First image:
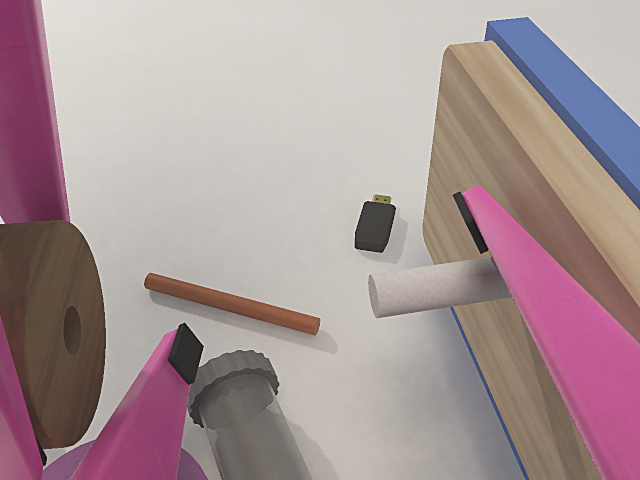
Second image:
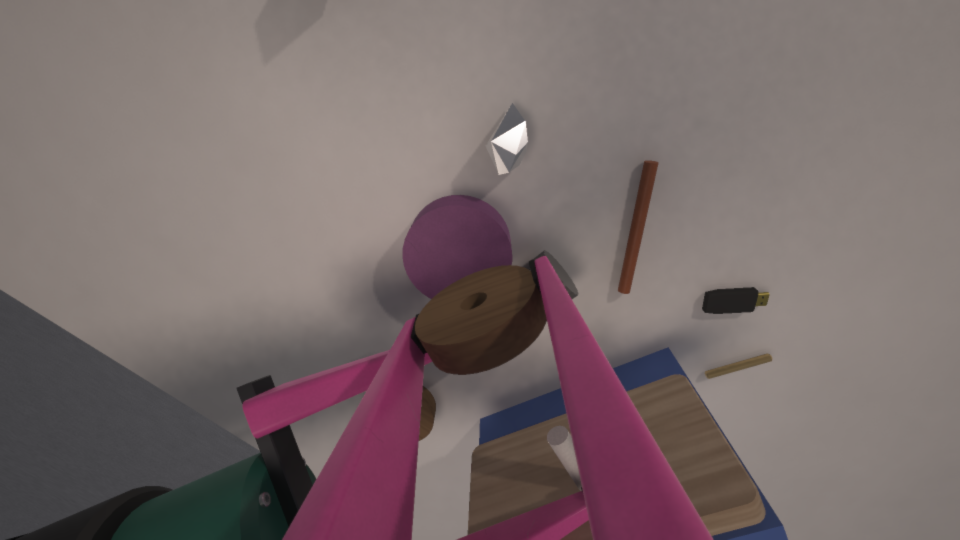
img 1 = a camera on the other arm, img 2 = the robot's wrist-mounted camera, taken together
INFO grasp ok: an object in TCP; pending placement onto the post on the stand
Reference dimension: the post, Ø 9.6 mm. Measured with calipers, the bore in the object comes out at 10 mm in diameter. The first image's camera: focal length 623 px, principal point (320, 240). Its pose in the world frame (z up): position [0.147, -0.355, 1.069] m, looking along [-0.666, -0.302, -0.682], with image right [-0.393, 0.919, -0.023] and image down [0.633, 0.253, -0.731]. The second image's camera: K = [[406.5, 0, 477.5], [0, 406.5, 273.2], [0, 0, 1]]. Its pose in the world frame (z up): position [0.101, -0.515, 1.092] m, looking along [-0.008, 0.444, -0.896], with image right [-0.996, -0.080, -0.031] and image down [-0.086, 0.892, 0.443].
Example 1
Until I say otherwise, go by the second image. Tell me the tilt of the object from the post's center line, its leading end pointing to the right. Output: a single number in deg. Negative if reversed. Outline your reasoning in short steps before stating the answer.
Leading end at (487, 329)
10 mm back along its center line: (476, 307)
If it were straight, that would be at (474, 308)
The difference has a component of 2.6 px to the right
At about 2.89 px/mm, that's 2.6 / 2.89 = 0.9 mm
Its tail end leans asin(0.9 / 10) = 5° that way, so its leading end points to the left
Answer: -5
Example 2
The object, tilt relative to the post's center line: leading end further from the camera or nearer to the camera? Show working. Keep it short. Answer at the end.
If it were straight, the object would be seen about 61° from end-on
It's seen about 59° from end-on
Its tail end leans 61 - 59 = 2° nearer to the camera, so its leading end points further from the camera
Answer: further
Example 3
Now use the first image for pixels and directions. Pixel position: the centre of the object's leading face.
(72, 330)
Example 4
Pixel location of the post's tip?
(373, 296)
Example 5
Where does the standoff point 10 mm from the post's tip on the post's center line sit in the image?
(327, 303)
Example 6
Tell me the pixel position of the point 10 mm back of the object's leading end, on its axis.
(22, 334)
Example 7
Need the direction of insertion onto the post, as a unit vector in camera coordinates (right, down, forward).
[0.98, -0.14, 0.11]
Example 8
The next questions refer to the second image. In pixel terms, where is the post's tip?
(557, 435)
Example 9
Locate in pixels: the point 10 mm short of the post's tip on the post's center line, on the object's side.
(547, 419)
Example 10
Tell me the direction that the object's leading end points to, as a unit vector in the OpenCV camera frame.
[0.39, 0.83, 0.40]
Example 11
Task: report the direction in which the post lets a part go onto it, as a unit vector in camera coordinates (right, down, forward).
[0.48, 0.79, 0.38]
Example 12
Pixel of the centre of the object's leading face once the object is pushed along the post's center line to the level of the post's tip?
(558, 441)
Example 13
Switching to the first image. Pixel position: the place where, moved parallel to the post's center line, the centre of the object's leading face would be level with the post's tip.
(373, 285)
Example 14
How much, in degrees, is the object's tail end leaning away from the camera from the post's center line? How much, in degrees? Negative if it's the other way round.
3
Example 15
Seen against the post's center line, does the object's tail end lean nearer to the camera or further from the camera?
further
